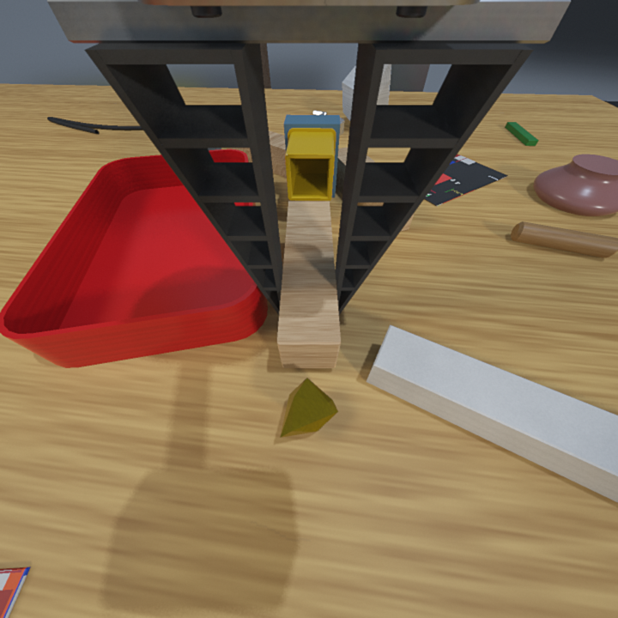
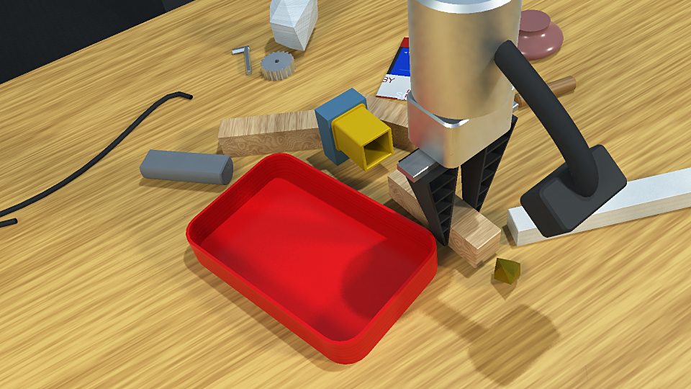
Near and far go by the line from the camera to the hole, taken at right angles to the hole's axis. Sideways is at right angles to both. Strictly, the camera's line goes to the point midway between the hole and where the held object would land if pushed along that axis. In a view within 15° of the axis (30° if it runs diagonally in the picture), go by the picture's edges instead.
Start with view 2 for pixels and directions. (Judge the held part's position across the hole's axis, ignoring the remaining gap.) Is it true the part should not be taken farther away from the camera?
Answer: Yes
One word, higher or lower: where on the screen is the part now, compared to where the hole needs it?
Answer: lower
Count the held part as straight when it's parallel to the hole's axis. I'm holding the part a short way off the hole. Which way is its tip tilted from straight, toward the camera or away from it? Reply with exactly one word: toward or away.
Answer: toward
